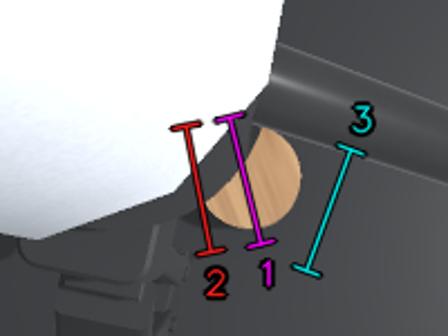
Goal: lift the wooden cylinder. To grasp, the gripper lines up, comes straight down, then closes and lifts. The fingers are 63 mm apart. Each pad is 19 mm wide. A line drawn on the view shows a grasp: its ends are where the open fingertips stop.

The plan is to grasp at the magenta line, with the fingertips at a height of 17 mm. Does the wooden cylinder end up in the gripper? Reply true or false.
true
